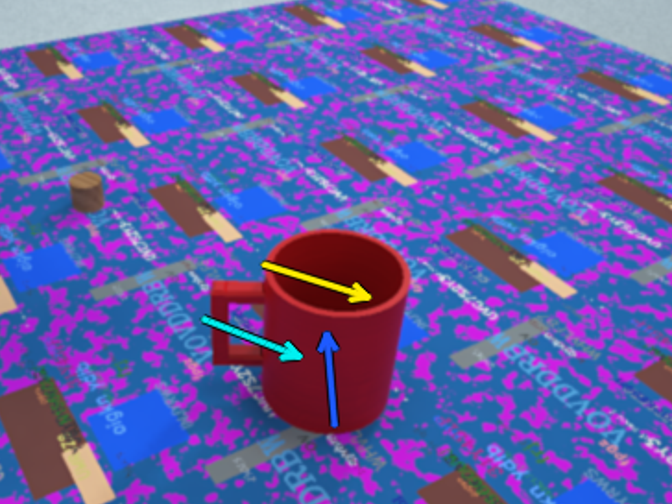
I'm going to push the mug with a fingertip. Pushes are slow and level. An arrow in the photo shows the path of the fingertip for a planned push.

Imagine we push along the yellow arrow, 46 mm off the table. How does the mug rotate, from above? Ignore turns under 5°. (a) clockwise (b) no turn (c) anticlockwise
a

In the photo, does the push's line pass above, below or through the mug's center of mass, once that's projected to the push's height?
Above it

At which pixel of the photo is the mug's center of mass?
[318, 339]

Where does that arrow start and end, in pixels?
From [264, 264] to [367, 297]
